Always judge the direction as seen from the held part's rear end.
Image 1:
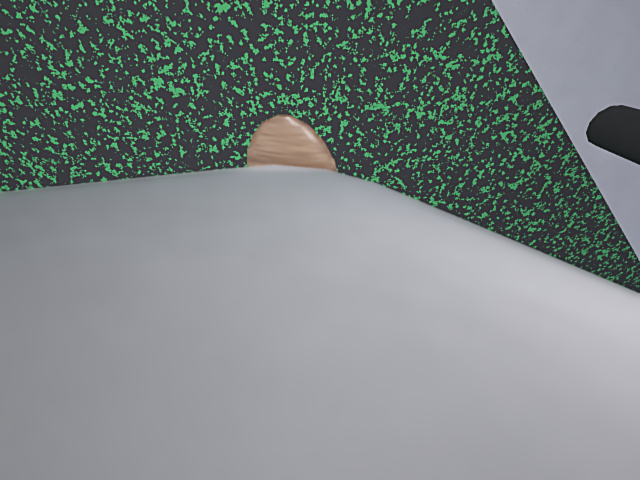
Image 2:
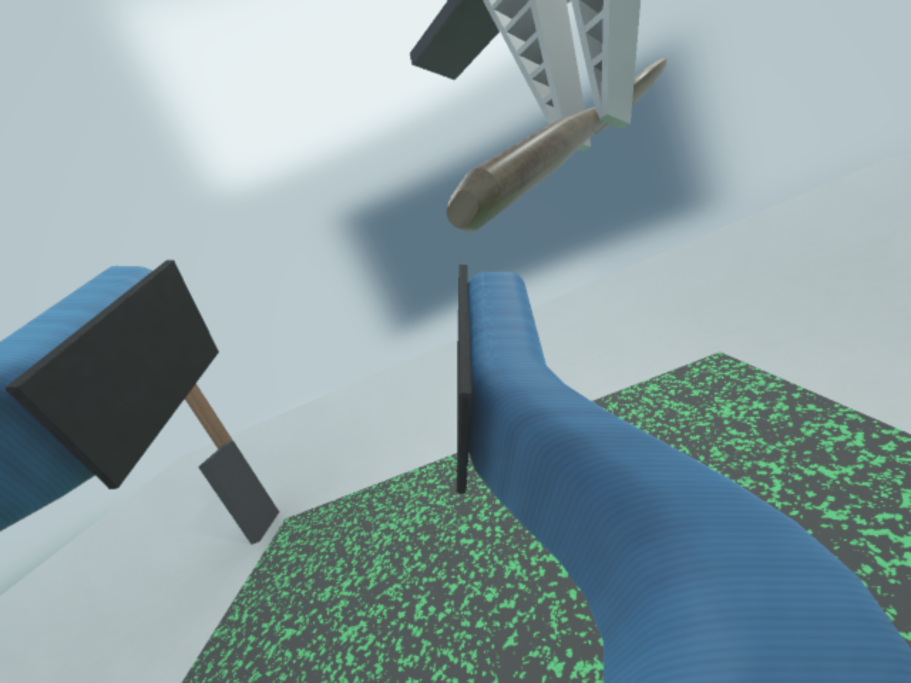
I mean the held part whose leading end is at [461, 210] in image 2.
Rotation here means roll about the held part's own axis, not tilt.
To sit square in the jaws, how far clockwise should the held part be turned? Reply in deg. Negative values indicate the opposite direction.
-16.0
